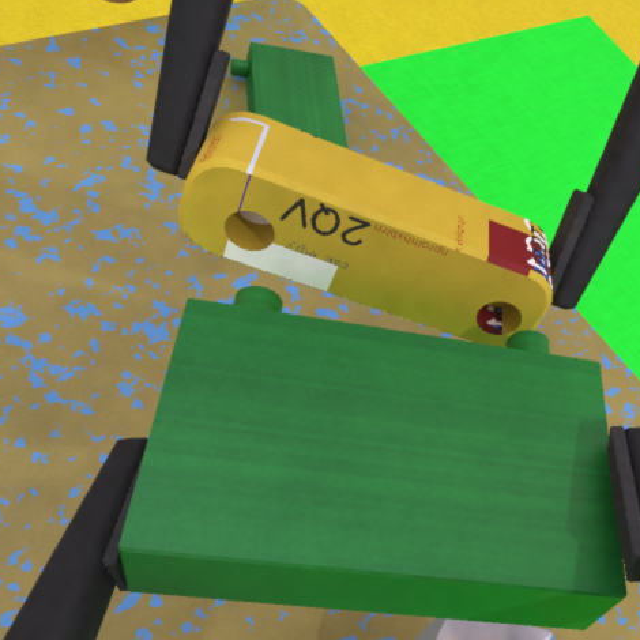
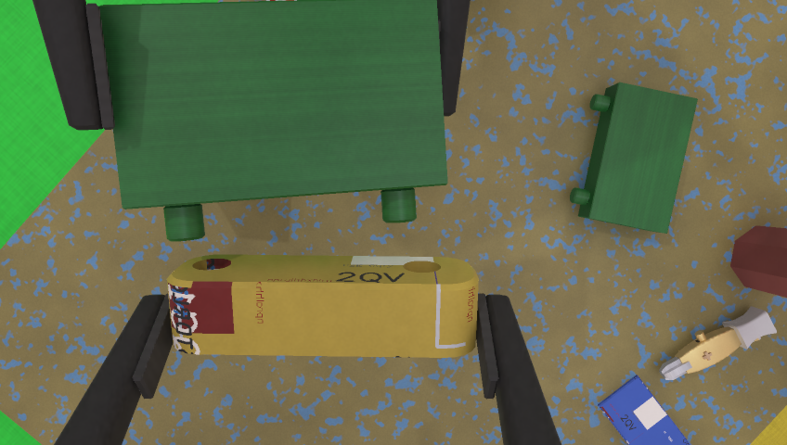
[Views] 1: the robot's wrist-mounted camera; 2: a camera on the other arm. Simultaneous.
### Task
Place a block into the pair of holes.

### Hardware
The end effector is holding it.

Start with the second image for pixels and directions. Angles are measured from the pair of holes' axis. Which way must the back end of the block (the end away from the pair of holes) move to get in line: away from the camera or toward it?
Toward it

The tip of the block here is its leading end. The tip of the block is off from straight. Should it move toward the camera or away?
away

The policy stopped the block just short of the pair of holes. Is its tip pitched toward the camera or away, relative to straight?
Its tip is pitched toward the camera.

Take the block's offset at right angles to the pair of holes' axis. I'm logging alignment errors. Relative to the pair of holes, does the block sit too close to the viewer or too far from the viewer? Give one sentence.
It sits too far from the viewer.

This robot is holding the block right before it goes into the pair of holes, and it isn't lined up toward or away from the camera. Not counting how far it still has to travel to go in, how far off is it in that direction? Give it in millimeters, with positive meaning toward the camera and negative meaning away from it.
-2.2 mm

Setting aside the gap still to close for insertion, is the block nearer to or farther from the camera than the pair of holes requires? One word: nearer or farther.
farther

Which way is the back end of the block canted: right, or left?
It's canted left.

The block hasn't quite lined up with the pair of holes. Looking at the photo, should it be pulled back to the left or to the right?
It should be pulled back to the right.
